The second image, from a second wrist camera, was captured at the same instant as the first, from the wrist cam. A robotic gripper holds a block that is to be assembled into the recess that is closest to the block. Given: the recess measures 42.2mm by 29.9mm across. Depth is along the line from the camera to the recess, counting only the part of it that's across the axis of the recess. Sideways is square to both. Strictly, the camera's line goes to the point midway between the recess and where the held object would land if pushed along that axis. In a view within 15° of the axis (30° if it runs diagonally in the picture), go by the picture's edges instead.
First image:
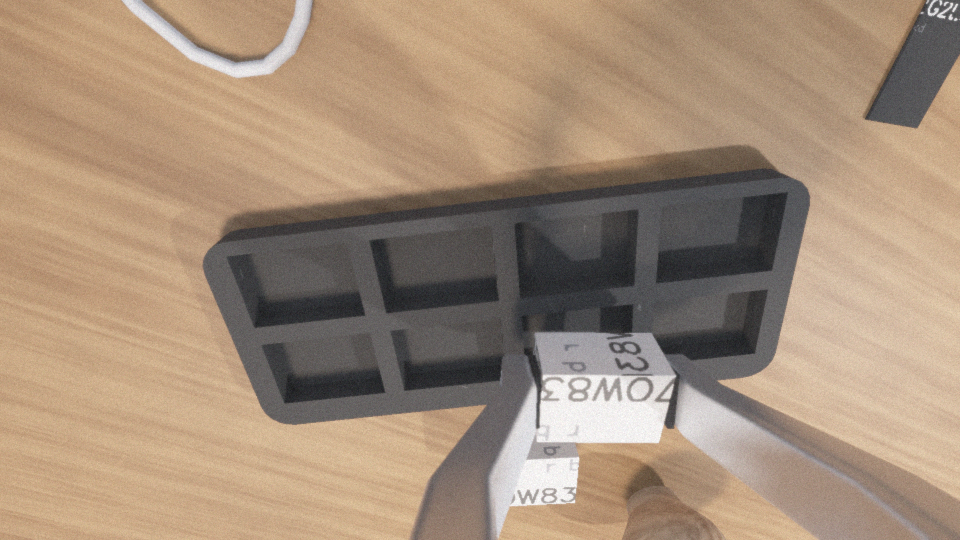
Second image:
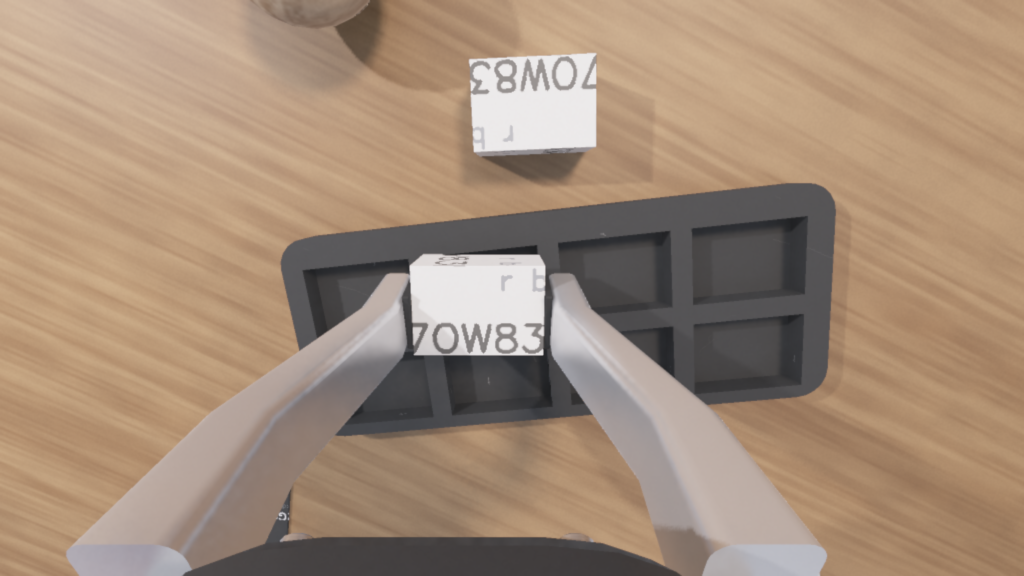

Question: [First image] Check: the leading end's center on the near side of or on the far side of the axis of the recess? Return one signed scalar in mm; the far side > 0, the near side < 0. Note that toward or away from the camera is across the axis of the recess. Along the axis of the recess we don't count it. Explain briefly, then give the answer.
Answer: The first image: leading end at (588, 365), recess at (577, 342)
The second image: leading end at (481, 294), recess at (487, 288)
Let g be the gap along the axis, d the offset away from the first image's camera, and s the offset to the right in the first image
s ≈ 0.7 mm
In the first image it looks 8.9 mm out along the axis: 0.62 g + 0.79 d = 8.9
In the second image it looks 2.5 mm out along the axis: 0.23 g - 0.75 d + 0.62 s = 2.5
Solving: g = 12.8 mm, d = 1.2 mm
Final answer: 1.2
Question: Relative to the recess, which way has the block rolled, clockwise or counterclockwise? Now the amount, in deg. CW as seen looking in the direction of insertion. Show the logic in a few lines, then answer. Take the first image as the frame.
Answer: Across its leading end, its midline runs from (532, 364) to (644, 365)
Matched to the recess, that would run from (532, 369) to (645, 360)
So it's rolled about 7° clockwise
Final answer: Clockwise, 7°
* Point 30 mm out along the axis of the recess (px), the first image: (597, 395)
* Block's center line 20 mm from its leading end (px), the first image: (601, 403)
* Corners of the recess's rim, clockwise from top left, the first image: (521, 316), (633, 304), (630, 367), (526, 378)
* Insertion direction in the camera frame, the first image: [-0.03, -0.46, 0.89]
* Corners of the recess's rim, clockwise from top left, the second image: (428, 256), (537, 244), (544, 319), (439, 330)
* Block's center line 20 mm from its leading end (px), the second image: (478, 308)
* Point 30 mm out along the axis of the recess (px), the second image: (480, 309)
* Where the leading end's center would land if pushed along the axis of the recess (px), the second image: (484, 286)
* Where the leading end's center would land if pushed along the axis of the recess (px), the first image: (580, 344)
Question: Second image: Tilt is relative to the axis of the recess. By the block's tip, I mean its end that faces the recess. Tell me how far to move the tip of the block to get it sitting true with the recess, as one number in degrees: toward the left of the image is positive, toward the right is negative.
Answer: -2°
